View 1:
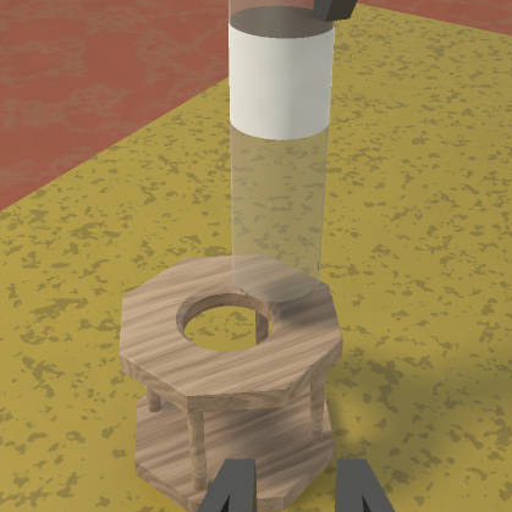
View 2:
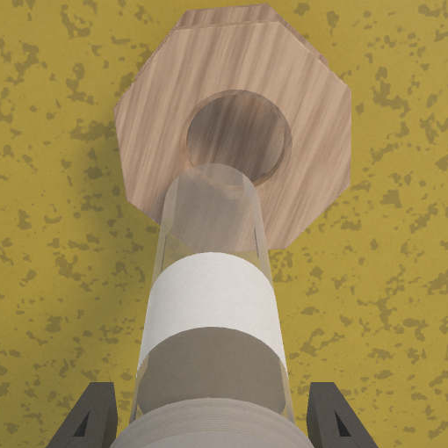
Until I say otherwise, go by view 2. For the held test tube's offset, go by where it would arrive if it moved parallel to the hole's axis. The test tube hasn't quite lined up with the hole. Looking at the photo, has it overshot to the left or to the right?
It has overshot to the left.
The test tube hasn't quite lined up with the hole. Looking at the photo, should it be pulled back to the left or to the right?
It should be pulled back to the right.
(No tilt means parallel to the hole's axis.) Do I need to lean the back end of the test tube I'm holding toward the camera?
Yes.
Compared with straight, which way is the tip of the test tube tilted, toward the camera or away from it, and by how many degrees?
Toward the camera, 2°
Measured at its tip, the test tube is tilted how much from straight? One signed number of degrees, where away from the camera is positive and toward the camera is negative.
-2°
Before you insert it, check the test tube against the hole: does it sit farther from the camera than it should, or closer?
Farther
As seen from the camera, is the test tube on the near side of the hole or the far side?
far
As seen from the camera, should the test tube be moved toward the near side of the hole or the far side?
near
